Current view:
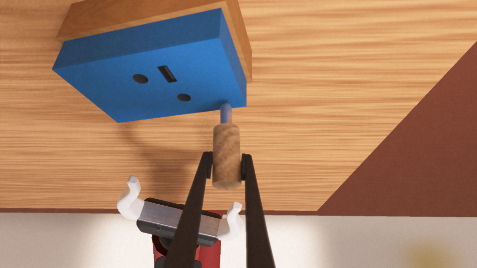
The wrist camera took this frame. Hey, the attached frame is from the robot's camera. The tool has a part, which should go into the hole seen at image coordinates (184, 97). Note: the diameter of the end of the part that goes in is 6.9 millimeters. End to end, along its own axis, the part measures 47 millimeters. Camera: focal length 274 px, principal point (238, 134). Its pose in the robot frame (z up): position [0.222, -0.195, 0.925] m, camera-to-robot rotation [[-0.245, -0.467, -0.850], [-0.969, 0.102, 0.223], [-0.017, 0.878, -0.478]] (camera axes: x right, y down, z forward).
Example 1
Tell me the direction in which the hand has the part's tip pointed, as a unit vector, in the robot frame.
[-0.02, 0.05, -1.00]
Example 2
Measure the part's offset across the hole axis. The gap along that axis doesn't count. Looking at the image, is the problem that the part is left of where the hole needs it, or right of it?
It's right of it.
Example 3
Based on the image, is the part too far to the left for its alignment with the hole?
No
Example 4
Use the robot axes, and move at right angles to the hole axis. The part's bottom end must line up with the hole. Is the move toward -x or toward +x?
+x
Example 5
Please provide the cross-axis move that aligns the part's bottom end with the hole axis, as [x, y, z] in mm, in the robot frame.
[7.3, 23.3, 0.0]
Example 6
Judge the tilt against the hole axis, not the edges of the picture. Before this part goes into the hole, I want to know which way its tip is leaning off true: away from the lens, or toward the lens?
Away from the lens
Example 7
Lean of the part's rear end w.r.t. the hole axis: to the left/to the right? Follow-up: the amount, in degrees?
right, 2 degrees
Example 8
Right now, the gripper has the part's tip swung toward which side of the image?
Left
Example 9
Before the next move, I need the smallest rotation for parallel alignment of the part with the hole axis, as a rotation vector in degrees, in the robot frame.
[-3, -1, 0]
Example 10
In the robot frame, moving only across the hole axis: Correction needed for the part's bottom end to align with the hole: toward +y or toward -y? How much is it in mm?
+y, 23 mm
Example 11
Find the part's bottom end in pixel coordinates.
(226, 105)
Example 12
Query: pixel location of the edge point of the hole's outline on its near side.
(183, 93)
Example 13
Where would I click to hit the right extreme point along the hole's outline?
(190, 98)
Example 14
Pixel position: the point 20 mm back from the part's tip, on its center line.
(226, 136)
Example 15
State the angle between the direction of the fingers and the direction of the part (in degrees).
24 degrees
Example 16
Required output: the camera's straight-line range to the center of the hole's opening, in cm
16.2 cm
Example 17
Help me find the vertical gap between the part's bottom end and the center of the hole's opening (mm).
4 mm
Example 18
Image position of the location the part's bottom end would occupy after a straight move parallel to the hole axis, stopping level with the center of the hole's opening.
(226, 99)
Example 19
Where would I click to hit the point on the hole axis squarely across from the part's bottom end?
(183, 103)
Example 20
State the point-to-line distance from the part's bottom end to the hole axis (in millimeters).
24 mm
